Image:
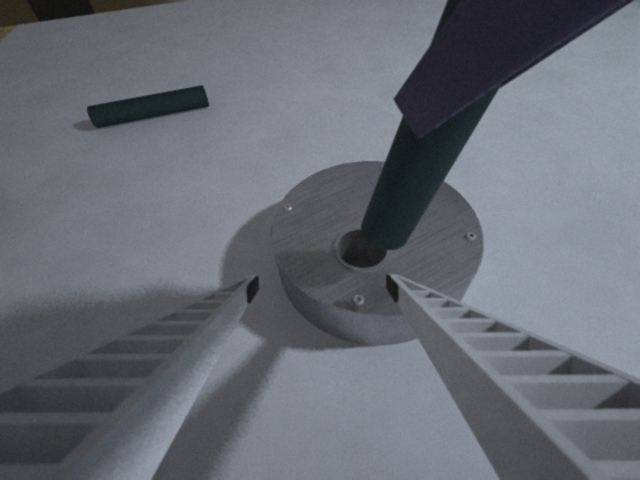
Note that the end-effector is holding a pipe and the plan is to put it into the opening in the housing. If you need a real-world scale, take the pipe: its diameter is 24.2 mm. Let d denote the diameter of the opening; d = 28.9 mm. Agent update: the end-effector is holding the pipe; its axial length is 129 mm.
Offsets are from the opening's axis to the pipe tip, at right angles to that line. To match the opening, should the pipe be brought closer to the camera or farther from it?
Farther
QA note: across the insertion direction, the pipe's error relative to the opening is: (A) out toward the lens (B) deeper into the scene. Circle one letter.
A
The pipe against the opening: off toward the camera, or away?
toward the camera
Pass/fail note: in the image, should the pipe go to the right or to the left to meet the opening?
To the left
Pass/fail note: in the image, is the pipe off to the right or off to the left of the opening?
Off to the right
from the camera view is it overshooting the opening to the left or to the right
to the right
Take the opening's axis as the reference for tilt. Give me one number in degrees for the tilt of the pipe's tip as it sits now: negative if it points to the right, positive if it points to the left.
+12°
